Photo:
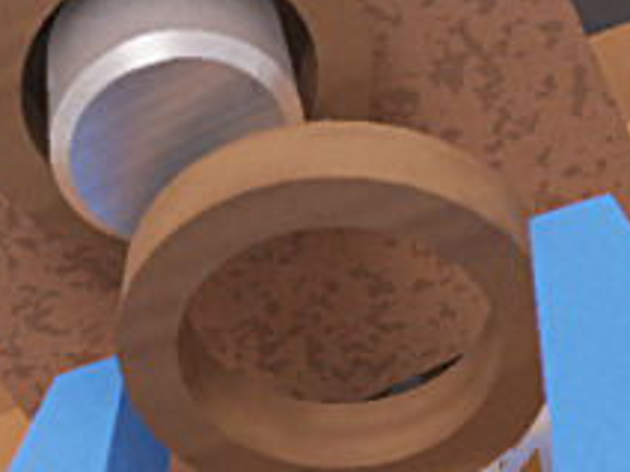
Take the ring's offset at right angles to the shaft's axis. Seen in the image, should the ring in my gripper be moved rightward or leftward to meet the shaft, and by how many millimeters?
Leftward, 10 mm
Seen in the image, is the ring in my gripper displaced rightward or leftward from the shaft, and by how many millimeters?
Rightward, 10 mm
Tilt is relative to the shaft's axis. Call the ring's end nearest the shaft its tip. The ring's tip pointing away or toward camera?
toward
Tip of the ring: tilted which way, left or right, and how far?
10° to the right
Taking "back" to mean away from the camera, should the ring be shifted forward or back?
forward
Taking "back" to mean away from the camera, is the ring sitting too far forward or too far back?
too far back
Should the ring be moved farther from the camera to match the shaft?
No
